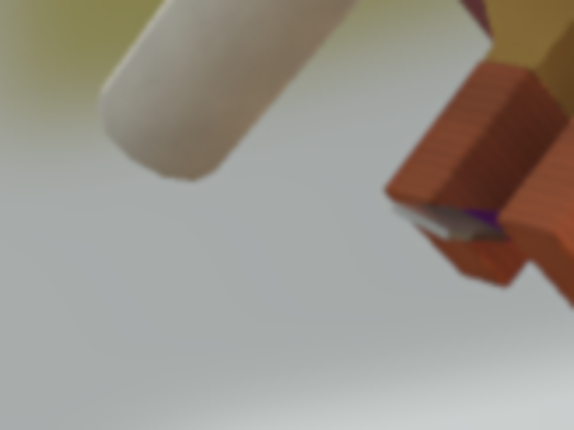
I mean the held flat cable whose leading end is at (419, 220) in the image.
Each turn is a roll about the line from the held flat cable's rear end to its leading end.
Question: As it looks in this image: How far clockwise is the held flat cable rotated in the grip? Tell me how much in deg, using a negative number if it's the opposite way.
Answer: 9
